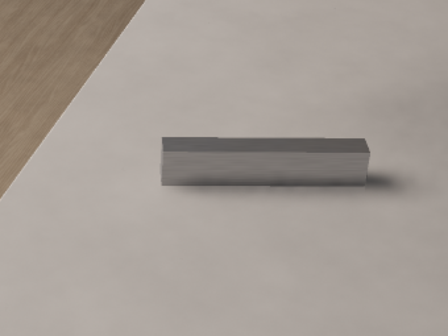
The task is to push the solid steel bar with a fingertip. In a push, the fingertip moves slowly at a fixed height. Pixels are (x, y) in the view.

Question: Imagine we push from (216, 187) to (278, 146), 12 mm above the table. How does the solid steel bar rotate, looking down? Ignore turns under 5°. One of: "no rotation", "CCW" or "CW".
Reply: CW
